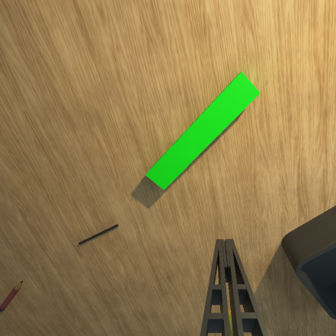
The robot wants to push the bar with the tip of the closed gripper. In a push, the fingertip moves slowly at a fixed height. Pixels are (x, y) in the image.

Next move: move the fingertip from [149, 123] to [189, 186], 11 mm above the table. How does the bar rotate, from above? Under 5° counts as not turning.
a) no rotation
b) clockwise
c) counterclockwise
c
